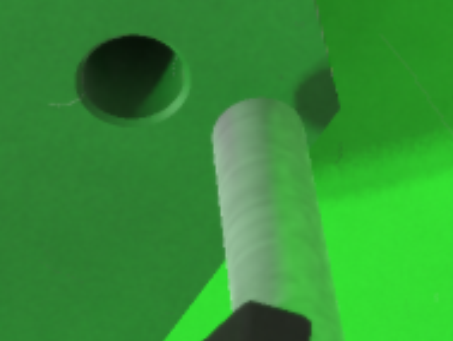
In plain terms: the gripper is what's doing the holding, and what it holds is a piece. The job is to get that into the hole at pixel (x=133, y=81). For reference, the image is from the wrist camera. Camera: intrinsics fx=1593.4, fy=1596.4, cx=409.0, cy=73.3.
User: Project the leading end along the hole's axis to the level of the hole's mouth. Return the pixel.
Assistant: (251, 93)
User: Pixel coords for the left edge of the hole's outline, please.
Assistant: (81, 86)
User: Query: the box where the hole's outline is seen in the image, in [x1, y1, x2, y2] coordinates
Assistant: [81, 38, 184, 122]
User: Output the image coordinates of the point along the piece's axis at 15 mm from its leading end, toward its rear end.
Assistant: (273, 232)
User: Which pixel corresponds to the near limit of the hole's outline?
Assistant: (127, 39)
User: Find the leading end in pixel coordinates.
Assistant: (257, 129)
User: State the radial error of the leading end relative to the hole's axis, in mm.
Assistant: 11.6
